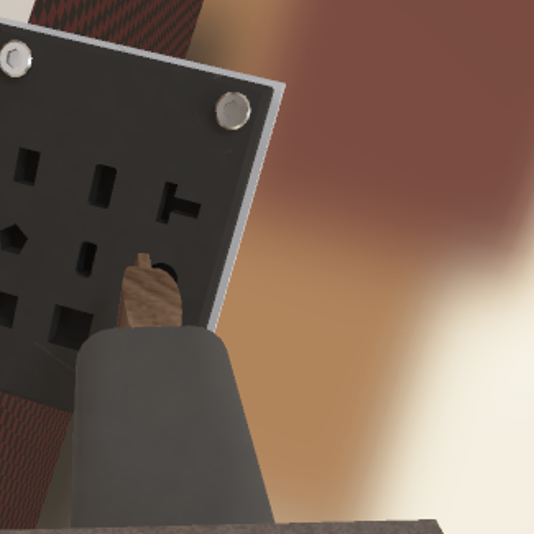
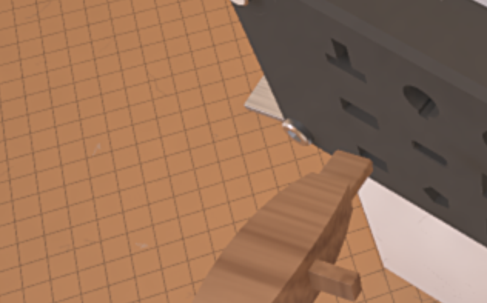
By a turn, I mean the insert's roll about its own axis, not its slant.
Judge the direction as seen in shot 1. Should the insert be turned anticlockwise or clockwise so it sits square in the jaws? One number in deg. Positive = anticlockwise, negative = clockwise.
8

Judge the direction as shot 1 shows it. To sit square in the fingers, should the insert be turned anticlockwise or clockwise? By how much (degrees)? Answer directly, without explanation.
Anticlockwise, 8°

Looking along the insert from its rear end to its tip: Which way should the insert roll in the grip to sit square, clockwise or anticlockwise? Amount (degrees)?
Anticlockwise, 8°
